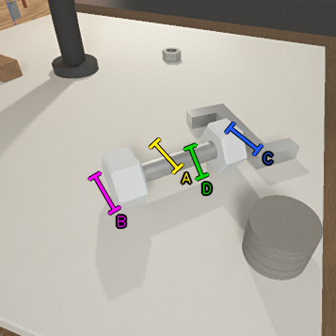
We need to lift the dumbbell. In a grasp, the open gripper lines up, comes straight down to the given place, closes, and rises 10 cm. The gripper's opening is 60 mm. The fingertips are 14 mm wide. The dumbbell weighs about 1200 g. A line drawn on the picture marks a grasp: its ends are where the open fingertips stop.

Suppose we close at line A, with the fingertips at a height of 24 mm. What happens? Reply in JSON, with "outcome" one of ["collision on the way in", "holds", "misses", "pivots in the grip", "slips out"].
{"outcome": "collision on the way in"}
